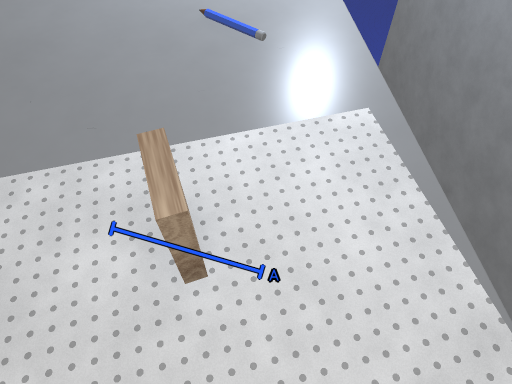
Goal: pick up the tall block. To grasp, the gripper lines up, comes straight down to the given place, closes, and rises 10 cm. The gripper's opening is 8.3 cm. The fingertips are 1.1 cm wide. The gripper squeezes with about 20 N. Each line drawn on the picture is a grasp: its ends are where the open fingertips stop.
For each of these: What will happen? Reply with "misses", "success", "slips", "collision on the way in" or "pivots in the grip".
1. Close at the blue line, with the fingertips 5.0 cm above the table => slips
